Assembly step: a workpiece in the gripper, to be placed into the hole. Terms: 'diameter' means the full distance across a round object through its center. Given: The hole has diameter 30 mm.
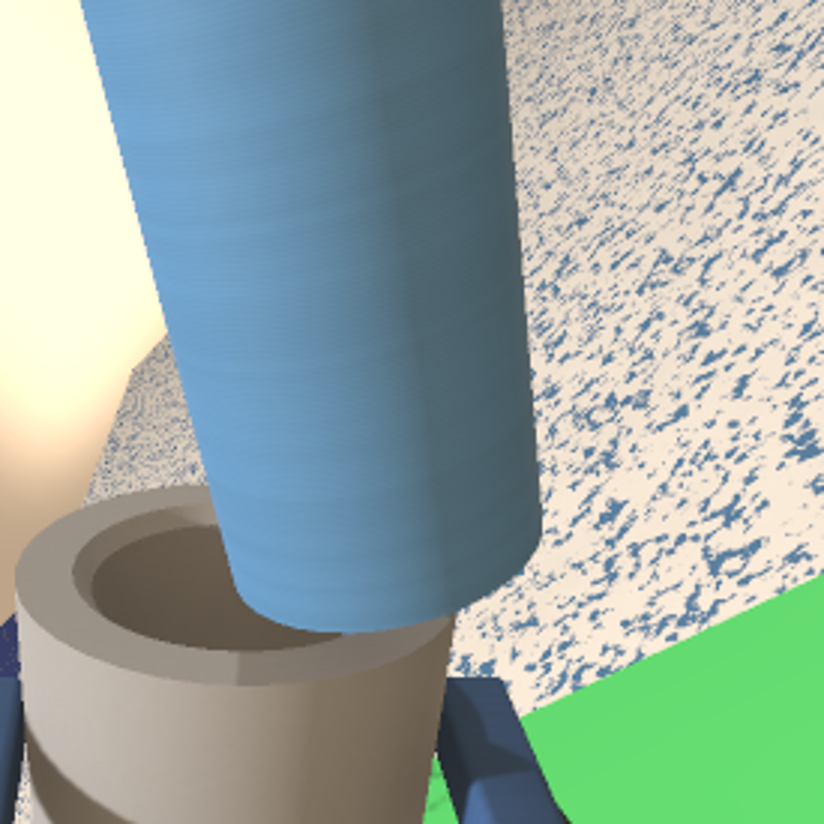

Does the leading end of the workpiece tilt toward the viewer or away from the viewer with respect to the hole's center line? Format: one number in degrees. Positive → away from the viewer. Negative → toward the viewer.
+6
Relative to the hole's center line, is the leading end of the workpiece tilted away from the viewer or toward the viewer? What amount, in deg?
6° away
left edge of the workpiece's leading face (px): [233, 566]
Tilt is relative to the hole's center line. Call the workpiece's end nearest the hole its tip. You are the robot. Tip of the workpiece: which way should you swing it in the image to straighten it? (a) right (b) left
b
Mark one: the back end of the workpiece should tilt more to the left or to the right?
right
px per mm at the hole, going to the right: 9.7
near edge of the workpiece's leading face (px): [388, 629]
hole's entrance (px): [235, 568]
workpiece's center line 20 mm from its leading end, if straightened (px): [408, 323]
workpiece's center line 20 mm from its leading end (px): [346, 336]
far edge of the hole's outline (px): [246, 509]
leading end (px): [382, 542]
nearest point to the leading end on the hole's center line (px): [238, 499]
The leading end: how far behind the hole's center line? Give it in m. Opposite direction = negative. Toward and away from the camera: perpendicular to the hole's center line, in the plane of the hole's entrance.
-0.0080
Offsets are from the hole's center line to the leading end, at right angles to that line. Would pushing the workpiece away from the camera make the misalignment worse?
No
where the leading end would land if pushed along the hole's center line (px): [373, 614]
